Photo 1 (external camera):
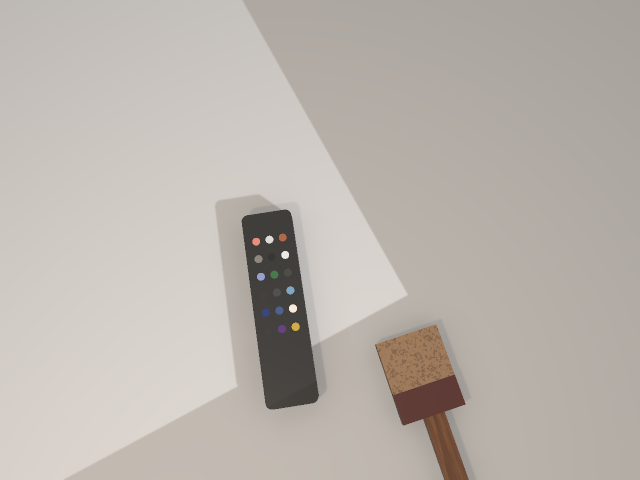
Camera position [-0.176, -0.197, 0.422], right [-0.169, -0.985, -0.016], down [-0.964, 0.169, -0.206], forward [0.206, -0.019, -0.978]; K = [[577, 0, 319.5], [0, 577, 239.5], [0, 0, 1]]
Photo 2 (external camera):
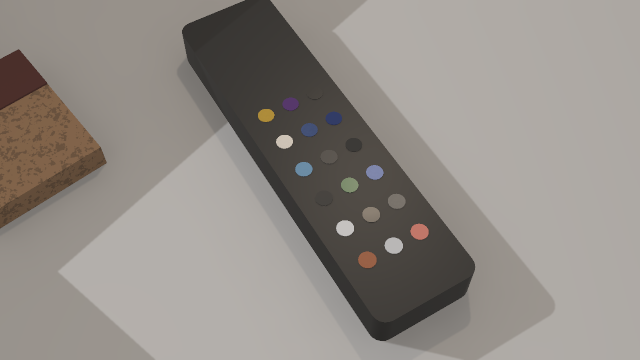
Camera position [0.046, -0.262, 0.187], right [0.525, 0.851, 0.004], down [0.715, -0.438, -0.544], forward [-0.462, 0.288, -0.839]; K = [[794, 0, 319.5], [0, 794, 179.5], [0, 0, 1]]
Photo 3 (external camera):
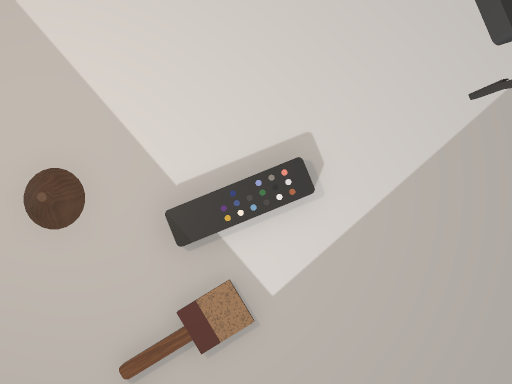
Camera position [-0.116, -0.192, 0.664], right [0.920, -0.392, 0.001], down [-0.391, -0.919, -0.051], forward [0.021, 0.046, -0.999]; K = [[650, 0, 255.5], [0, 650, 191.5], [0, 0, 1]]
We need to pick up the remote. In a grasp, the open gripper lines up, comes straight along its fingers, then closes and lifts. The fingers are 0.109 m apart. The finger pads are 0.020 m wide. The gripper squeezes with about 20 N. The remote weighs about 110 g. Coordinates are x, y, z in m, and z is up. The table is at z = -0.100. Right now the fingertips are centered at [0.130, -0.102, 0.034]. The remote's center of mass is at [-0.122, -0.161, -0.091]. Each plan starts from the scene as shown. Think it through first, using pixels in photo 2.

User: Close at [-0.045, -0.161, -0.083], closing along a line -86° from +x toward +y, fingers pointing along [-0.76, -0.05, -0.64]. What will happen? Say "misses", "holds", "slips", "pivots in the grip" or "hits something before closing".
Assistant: Open fingertips: [301, 359] and [527, 207]
Their height above the table: 0.017 m
Way in: clear.
The fingers overlap it by 0.009 m from their tips.
Width at the pads: 0.045 m
Once gripped, the pads press on it head-on.
Weight: about 110 g
Center of mass: [314, 149]
The pads can hold that.
Answer: holds

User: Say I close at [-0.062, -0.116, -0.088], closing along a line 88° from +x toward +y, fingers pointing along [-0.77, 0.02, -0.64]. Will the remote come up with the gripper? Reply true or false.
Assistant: Open fingertips: [371, 258] and [588, 145]
Their height above the table: 0.012 m
Way in: a finger hits the remote at [390, 305].
Answer: false
